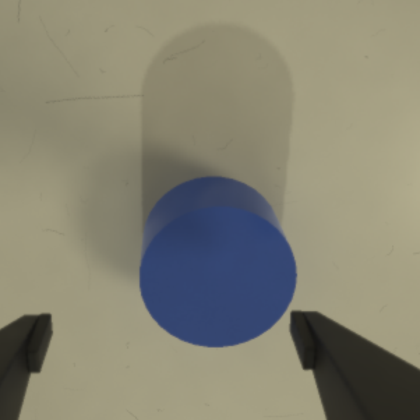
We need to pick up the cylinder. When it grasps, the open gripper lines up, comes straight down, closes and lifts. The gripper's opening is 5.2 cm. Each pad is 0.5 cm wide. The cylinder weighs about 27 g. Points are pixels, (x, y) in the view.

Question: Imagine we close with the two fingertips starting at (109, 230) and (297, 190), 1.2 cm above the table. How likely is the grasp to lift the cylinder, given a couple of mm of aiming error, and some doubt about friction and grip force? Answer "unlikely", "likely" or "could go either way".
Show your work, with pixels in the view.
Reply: Way in: clear.
The fingers overlap it by 1.1 cm from their tips.
They meet a corner or a slope.
That's too steep for friction to hold.
Answer: unlikely
